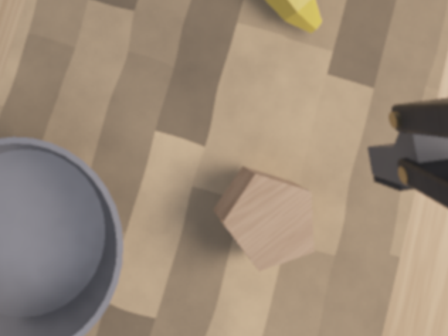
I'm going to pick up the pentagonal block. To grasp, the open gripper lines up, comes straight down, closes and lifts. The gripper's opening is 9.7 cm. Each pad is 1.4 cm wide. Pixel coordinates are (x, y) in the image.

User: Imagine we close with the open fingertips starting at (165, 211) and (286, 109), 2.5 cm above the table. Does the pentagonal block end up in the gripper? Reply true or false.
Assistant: false
